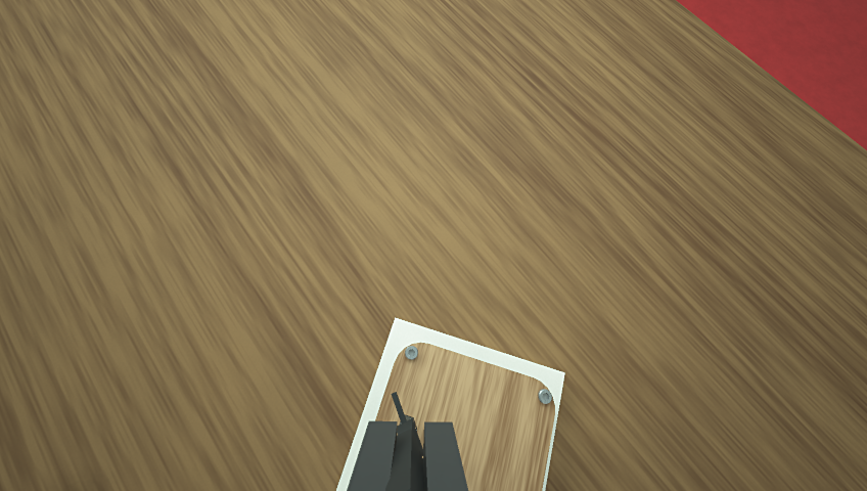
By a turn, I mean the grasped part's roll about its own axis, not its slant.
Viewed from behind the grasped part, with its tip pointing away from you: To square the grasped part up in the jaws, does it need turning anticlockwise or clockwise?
Clockwise
